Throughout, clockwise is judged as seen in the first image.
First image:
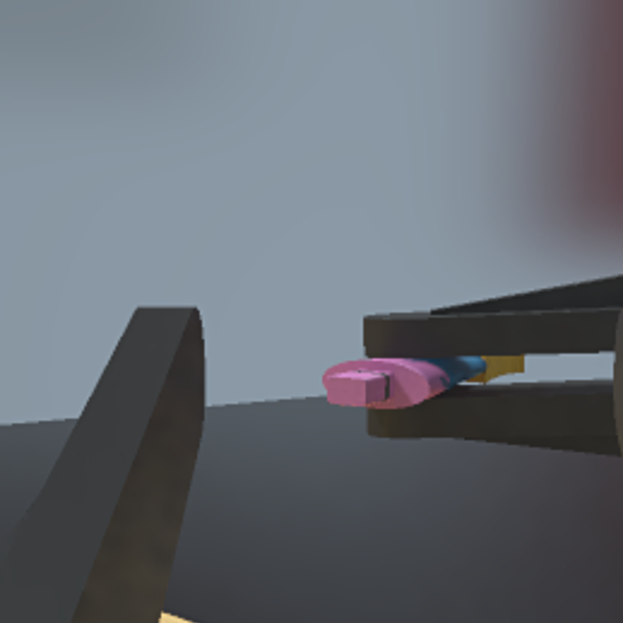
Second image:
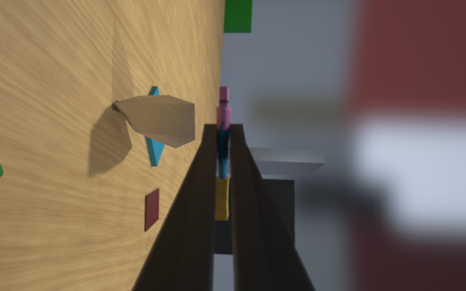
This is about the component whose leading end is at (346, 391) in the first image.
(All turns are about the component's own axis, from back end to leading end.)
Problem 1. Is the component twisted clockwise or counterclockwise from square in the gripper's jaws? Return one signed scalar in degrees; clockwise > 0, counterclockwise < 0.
4.4
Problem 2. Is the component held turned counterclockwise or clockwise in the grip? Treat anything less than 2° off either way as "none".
Clockwise
